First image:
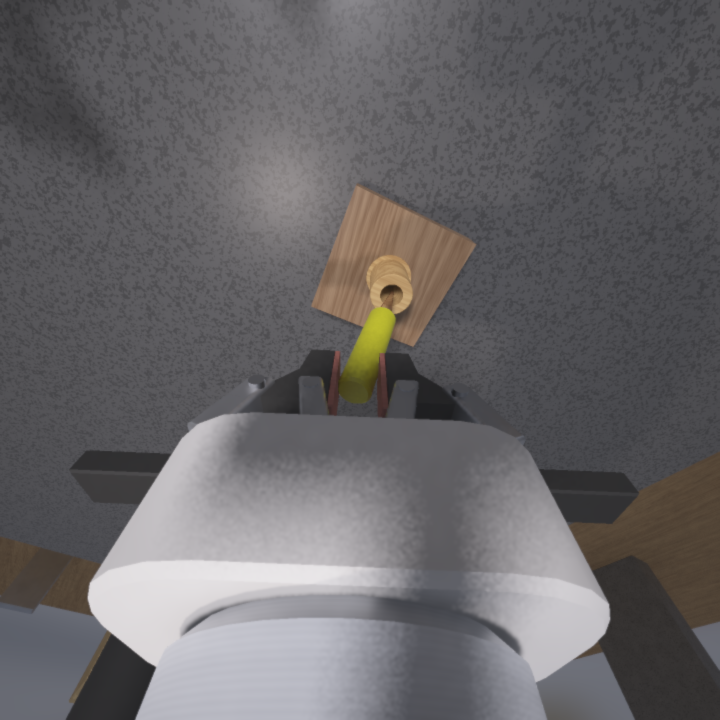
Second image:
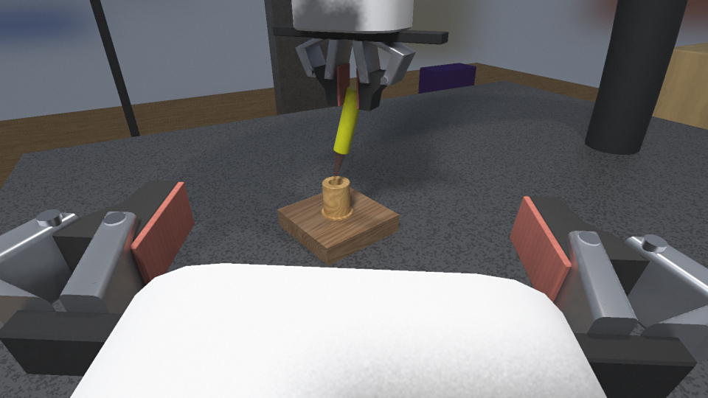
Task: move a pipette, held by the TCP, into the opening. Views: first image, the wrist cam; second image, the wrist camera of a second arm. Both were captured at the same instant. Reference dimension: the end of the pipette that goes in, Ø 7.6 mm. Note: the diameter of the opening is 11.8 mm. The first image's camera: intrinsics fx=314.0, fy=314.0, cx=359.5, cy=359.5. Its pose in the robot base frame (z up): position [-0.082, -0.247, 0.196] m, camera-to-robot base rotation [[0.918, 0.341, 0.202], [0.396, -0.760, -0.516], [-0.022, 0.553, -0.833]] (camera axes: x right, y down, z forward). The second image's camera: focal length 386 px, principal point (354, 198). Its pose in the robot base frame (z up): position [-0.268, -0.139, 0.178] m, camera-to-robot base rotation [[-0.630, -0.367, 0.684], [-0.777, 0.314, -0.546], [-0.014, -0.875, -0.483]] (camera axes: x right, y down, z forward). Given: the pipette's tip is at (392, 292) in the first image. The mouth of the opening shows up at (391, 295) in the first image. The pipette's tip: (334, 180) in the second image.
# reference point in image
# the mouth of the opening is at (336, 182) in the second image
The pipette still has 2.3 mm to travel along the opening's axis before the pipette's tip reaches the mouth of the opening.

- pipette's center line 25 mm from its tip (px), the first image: (382, 317)
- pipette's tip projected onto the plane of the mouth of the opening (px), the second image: (334, 183)
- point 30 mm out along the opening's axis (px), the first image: (395, 321)
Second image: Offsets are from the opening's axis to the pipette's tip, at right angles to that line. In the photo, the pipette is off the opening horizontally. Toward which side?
The left side
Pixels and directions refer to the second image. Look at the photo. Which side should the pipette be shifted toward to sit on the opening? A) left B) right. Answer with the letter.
B
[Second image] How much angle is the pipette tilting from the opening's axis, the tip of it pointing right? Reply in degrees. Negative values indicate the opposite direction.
-14
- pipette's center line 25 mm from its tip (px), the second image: (341, 151)
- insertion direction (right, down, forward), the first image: [0.02, -0.55, 0.83]
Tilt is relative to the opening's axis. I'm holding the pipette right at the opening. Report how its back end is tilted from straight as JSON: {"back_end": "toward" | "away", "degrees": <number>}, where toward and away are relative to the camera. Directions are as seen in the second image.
{"back_end": "toward", "degrees": 3}
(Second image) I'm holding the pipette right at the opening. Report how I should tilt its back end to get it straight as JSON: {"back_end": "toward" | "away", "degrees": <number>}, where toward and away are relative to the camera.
{"back_end": "away", "degrees": 3}
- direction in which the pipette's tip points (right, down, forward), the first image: [0.25, -0.60, 0.76]
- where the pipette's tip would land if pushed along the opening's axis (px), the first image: (392, 291)
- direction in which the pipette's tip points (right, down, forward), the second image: [-0.23, 0.84, 0.50]
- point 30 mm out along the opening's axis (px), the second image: (334, 146)
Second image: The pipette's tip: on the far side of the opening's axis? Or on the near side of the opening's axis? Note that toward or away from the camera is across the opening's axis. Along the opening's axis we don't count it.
near side
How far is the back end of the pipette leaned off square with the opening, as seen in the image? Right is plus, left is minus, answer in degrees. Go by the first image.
-14°
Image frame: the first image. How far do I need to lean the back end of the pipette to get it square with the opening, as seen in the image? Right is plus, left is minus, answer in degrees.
14°
